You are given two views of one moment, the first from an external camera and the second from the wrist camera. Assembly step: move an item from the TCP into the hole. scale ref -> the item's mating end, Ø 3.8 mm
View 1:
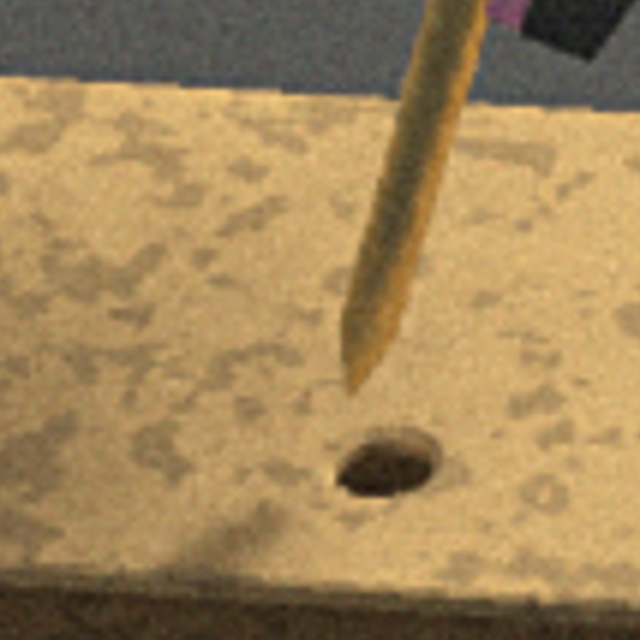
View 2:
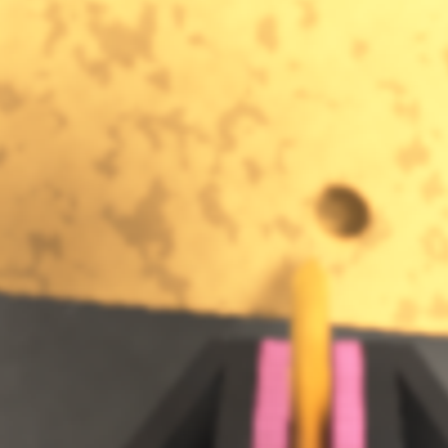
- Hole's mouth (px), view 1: [382, 460]
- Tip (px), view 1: [349, 394]
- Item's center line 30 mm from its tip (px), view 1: [451, 33]
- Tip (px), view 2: [312, 259]
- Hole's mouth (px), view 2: [339, 216]
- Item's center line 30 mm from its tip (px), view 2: [309, 387]
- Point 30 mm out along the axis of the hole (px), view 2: [239, 322]
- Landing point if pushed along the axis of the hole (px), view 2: [333, 236]
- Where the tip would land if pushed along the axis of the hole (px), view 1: [362, 482]

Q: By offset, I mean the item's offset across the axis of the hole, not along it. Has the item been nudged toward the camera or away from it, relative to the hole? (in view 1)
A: Toward it

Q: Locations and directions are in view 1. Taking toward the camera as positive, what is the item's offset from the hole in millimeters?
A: 2.1 mm

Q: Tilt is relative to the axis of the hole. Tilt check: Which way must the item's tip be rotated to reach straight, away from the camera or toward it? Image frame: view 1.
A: The tip must be rotated 7° toward the camera.

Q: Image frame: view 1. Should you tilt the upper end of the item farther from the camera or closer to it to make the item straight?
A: farther

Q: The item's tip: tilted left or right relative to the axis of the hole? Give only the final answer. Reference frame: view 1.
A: Left

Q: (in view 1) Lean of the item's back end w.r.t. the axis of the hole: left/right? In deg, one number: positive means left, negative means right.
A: -18

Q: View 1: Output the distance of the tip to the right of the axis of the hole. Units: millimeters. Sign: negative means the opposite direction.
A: -1.6

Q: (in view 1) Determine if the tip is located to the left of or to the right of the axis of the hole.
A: Left

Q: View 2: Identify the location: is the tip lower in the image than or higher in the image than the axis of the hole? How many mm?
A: Lower, 2.5 mm

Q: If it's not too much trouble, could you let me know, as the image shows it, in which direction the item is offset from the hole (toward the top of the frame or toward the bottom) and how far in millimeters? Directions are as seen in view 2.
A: Toward the bottom of the frame, 2.5 mm
